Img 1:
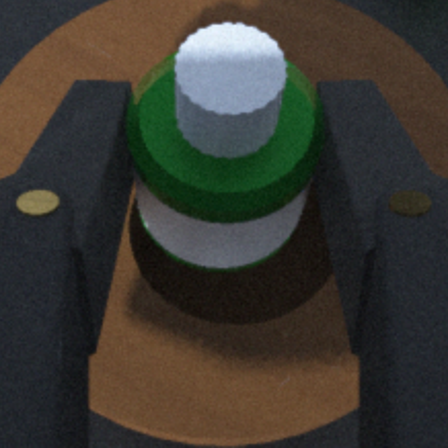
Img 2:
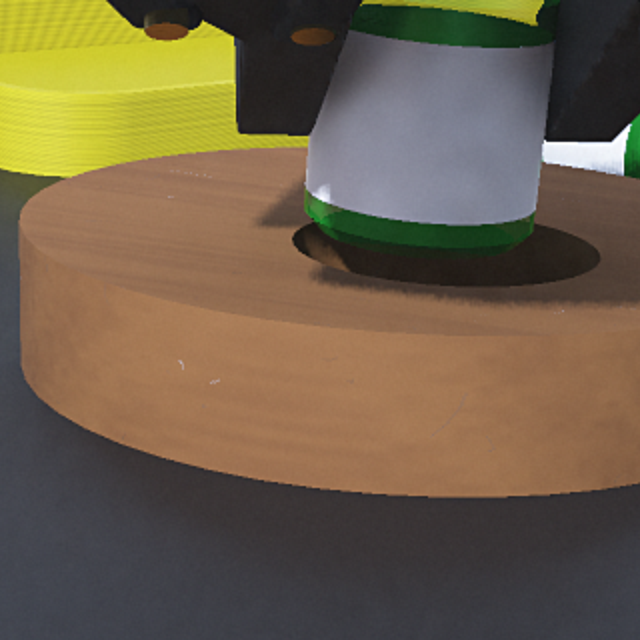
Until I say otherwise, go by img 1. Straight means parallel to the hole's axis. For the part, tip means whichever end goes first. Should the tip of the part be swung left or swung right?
It should be swung right.

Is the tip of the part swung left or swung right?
It's swung left.

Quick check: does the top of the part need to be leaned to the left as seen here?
Yes.

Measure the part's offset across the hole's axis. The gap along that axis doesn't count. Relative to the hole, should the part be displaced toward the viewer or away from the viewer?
Toward the viewer

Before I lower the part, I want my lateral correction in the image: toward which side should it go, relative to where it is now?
The right.

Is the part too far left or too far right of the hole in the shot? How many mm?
Left, 3.1 mm
